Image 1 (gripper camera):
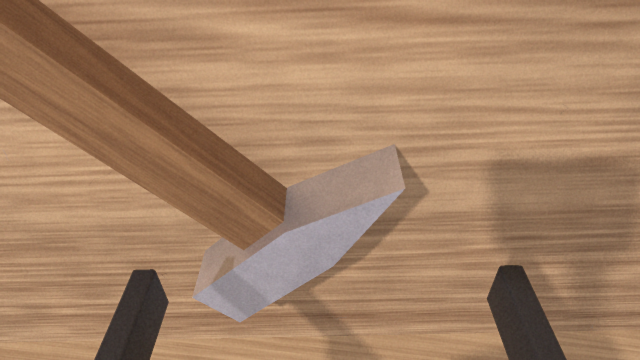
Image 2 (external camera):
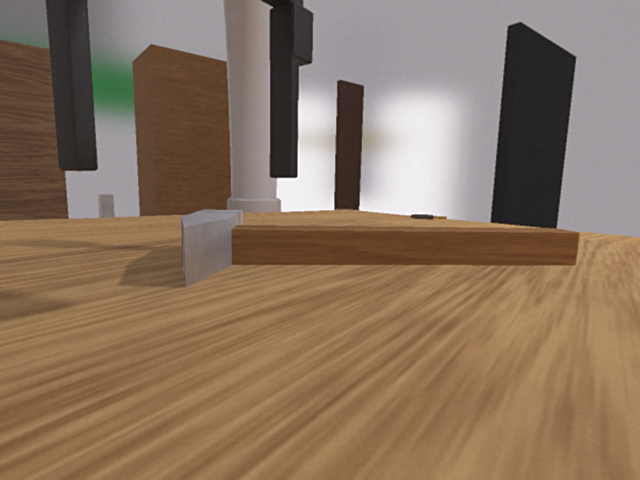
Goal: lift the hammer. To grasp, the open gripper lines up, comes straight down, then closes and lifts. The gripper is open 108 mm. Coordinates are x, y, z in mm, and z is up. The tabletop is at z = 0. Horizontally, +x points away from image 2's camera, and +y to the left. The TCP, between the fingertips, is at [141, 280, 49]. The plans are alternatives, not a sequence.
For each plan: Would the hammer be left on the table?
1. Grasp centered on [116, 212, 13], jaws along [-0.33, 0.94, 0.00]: Yes.
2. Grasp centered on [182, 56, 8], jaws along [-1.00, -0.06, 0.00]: Yes.
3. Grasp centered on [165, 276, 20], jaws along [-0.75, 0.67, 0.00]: No.
